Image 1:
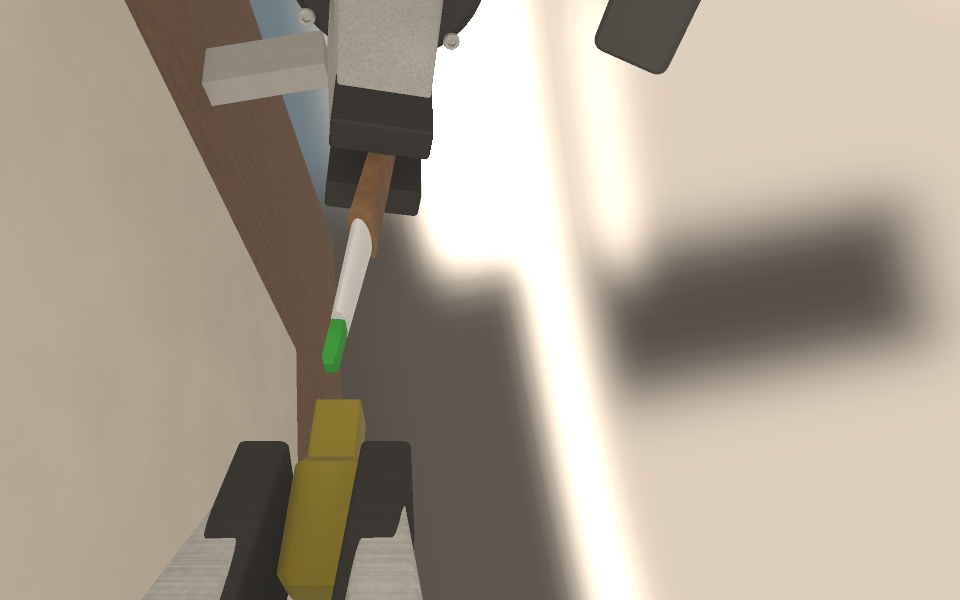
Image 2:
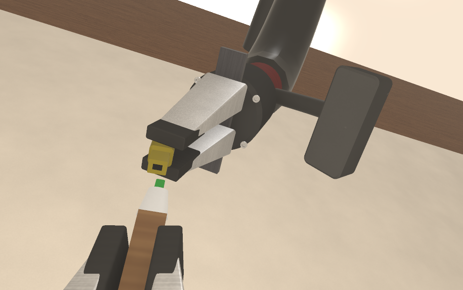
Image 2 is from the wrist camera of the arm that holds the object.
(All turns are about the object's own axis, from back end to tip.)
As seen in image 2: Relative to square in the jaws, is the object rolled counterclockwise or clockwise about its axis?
clockwise
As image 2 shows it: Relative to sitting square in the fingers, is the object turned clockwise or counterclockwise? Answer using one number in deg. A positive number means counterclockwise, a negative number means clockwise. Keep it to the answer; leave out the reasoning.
-11
